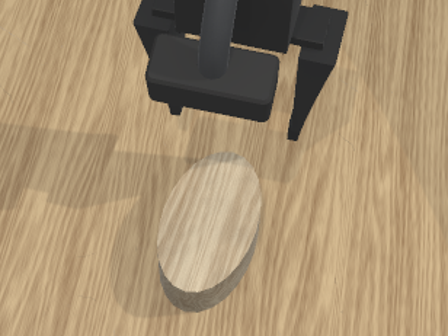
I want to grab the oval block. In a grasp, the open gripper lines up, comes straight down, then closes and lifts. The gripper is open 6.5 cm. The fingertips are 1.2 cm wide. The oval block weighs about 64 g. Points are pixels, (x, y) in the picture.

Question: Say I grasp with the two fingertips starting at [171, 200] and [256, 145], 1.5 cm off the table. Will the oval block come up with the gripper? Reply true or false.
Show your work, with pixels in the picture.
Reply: Way in: a finger hits the oval block at [177, 199].
Answer: false
